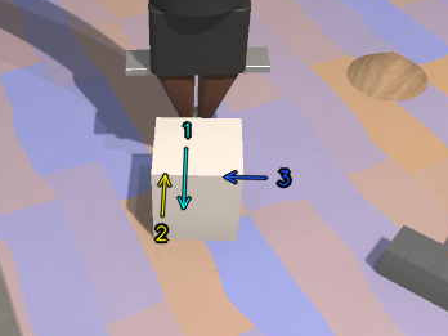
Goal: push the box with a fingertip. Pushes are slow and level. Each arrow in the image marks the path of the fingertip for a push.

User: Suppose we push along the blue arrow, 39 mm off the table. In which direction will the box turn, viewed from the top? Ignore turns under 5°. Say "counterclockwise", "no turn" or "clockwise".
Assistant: no turn
